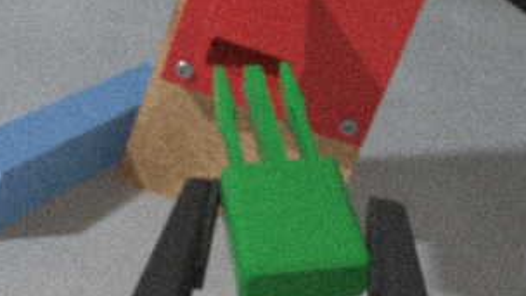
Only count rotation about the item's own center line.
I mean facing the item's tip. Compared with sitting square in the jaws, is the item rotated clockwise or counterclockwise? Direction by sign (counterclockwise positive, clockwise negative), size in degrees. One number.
+1
